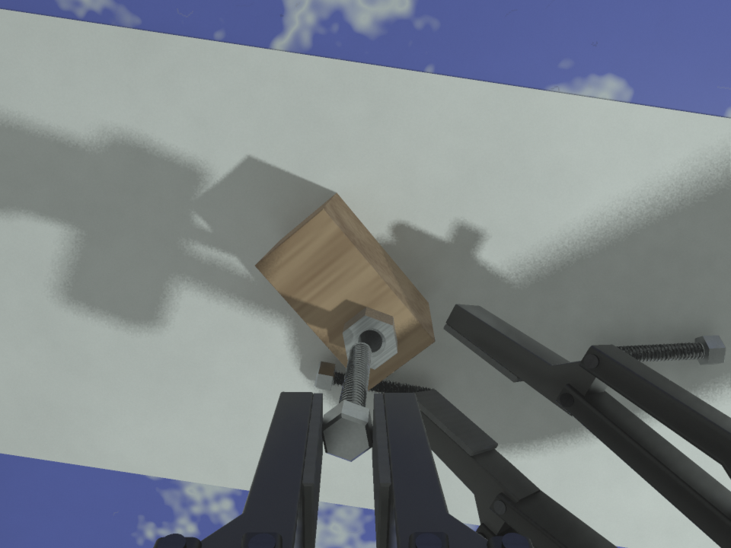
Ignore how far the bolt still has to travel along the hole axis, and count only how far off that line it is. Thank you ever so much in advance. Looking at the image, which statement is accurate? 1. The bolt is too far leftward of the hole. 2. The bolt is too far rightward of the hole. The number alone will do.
1

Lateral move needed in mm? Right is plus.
2.7 mm
